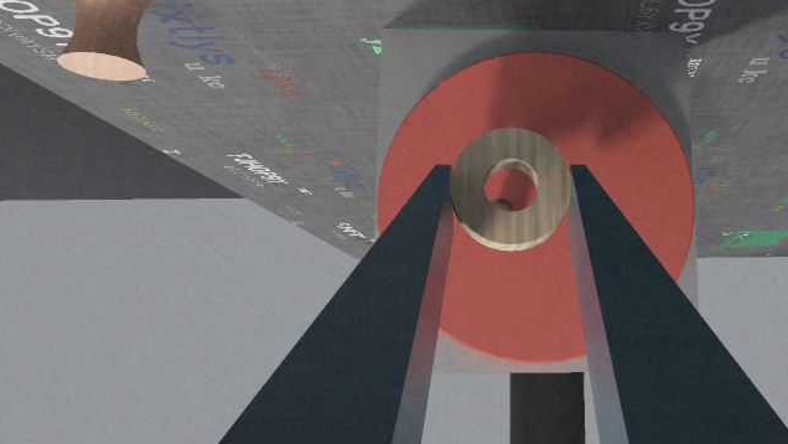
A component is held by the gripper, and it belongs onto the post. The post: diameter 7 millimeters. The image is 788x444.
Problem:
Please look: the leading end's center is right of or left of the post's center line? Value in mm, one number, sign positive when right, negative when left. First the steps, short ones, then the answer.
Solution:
Leading end at (510, 193), post at (499, 213)
Gap along the axis ≈ 2.8 mm
Pushed straight on, it lands at (510, 196)
Its miss has a component of 10.8 px right
Scale that way ≈ 4.81 px/mm
Offset = 10.8 / 4.81 = 2.2 mm
=> 2.2
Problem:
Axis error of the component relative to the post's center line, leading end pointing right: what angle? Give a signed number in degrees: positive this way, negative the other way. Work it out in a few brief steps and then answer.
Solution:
Leading end at (510, 193)
10 mm back along its center line: (512, 179)
If it were straight, that would be at (510, 182)
The difference has a component of 1.8 px right
At about 5.17 px/mm, that's 1.8 / 5.17 = 0.3 mm
Its tail end leans asin(0.3 / 10) = 2° that way, so its leading end points left
=> -2
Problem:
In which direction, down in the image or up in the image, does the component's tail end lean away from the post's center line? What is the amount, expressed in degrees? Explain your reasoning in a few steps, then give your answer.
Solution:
Leading end at (510, 193)
10 mm back along its center line: (512, 179)
If it were straight, that would be at (510, 182)
The difference has a component of 3.5 px up in the image
At about 5.04 px/mm, that's 3.5 / 5.04 = 0.7 mm
Its tail end leans asin(0.7 / 10) = 4° that way, so its leading end points down in the image
=> Up, 4°
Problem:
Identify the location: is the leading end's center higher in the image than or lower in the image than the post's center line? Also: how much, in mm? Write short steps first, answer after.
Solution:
Leading end at (510, 193), post at (499, 213)
Gap along the axis ≈ 2.8 mm
Pushed straight on, it lands at (510, 196)
Its miss has a component of 17.1 px up in the image
Scale that way ≈ 4.71 px/mm
Offset = 17.1 / 4.71 = 3.6 mm
=> Higher, 3.6 mm
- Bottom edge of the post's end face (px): (499, 223)
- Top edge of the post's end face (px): (499, 203)
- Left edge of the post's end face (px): (489, 213)
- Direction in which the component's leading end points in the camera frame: [-0.08, 0.27, 0.96]
